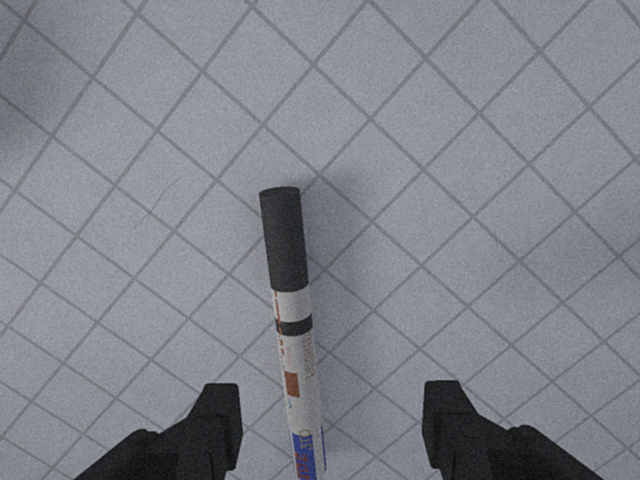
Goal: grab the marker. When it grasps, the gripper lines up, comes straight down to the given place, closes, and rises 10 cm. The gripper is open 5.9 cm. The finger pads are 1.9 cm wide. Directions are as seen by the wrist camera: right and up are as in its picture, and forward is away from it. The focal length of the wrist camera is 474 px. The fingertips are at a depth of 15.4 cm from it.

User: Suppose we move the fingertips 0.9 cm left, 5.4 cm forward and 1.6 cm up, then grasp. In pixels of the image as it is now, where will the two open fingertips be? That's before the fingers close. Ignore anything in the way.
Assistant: [240, 330] and [374, 328]

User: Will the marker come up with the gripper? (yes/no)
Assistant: yes

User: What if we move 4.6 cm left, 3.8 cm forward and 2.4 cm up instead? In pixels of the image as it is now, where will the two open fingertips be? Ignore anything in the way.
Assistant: [142, 317] and [287, 315]

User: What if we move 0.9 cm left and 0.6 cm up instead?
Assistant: [214, 391] and [395, 389]

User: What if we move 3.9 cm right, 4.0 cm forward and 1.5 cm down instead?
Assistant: [351, 410] and [495, 409]

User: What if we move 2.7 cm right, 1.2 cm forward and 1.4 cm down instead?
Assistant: [325, 437] and [493, 435]

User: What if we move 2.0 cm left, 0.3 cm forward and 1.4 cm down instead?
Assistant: [184, 449] and [361, 447]

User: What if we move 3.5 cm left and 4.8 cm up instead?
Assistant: [133, 263] and [313, 260]
